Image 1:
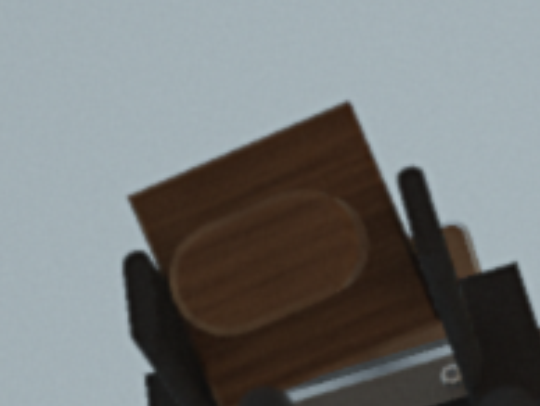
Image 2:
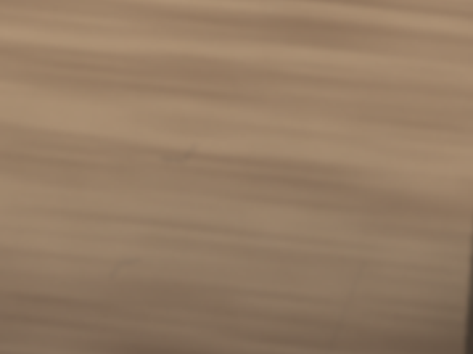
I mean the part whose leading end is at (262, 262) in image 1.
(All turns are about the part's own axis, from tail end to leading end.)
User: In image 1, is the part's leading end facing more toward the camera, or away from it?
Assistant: toward

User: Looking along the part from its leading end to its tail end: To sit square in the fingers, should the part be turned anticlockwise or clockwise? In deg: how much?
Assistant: 6° clockwise

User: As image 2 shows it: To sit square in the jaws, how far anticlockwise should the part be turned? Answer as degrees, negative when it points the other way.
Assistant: 6
